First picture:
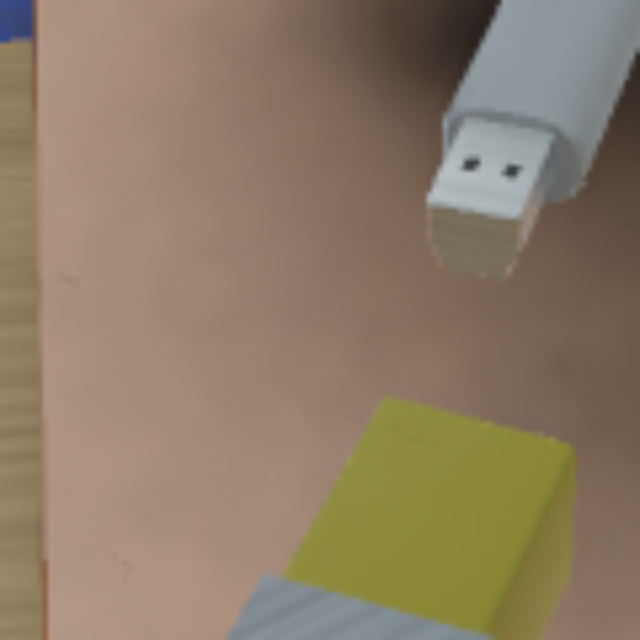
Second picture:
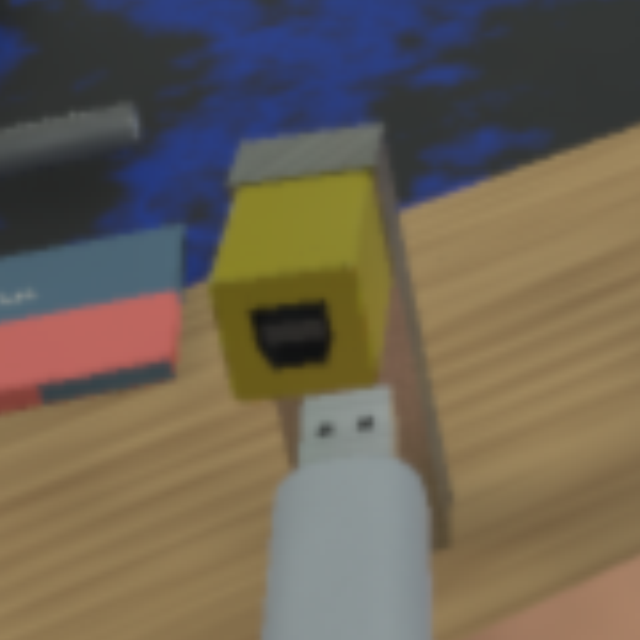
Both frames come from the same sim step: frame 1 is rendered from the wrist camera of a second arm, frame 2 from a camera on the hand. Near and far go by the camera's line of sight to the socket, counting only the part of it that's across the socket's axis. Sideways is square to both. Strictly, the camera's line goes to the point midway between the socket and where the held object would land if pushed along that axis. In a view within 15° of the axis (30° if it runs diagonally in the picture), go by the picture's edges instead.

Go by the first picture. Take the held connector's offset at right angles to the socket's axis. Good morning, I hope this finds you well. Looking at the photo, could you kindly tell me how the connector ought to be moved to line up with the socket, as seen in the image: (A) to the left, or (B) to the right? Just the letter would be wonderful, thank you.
B
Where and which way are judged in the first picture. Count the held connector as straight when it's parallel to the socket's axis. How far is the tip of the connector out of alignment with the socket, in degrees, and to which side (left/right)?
4 degrees, right
